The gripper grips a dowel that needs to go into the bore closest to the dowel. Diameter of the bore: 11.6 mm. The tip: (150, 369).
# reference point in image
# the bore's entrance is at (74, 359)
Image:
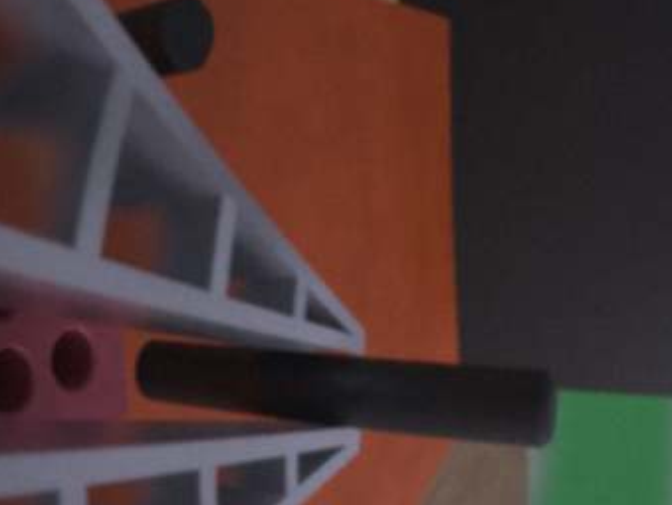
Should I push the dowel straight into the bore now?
Yes. It's lined up and straight, so push it straight in.
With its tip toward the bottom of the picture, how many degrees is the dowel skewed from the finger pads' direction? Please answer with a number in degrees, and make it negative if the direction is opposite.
-2
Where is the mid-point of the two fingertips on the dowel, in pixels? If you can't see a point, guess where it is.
(317, 388)
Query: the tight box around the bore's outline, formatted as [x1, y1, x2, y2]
[53, 329, 94, 388]
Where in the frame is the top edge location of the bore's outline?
(77, 329)
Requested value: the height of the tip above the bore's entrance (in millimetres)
22.8 mm
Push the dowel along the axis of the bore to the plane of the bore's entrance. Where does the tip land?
(74, 359)
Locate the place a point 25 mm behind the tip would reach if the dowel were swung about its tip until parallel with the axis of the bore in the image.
(260, 381)
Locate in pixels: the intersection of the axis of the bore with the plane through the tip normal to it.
(150, 368)
